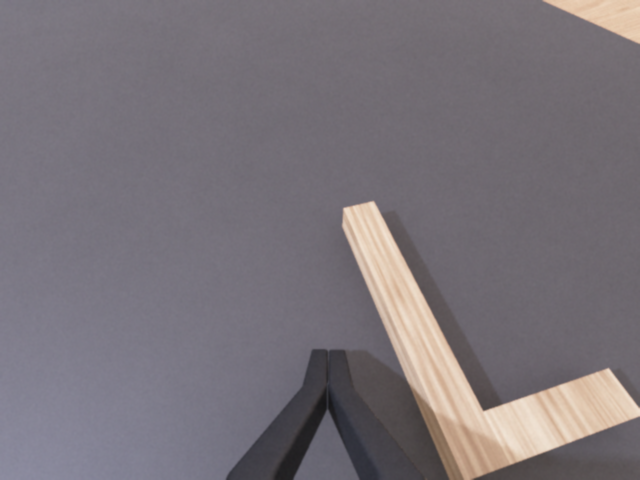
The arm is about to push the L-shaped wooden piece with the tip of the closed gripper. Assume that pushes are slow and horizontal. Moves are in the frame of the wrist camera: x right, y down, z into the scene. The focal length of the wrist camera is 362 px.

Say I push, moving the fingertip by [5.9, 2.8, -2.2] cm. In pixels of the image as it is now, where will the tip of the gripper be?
[498, 462]

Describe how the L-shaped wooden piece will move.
It slides, and turns counterclockwise by about 15° (seen from above).

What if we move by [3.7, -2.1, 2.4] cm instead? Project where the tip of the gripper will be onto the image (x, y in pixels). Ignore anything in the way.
[405, 300]

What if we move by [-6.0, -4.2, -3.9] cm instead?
[132, 266]

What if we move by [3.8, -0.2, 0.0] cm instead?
[419, 355]
